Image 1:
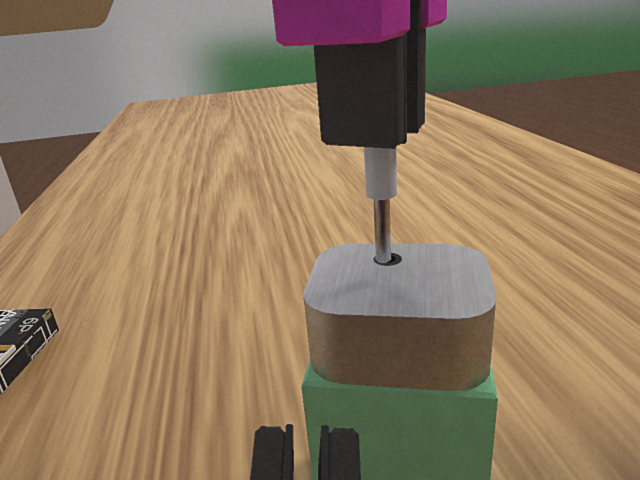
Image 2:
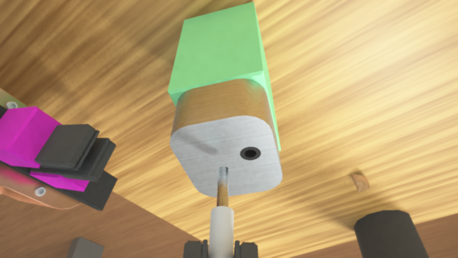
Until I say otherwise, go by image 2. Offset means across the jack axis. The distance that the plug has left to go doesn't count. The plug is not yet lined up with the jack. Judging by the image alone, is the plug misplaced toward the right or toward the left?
Toward the left

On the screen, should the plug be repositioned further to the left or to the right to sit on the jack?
It should be repositioned further to the right.

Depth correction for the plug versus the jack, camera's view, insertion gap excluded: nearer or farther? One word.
nearer
